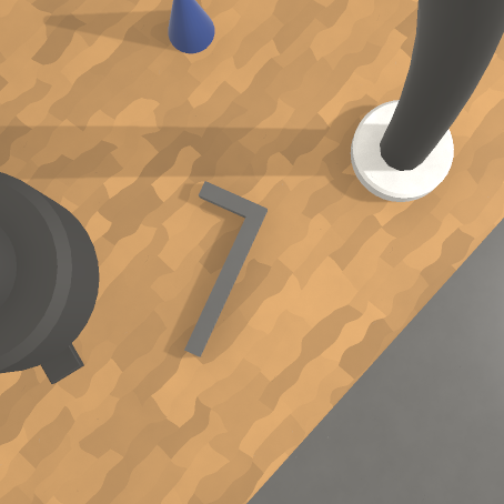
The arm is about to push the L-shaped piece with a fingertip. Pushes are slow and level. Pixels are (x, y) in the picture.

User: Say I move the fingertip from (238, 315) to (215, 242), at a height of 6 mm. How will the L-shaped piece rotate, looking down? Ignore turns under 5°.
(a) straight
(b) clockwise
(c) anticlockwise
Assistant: b
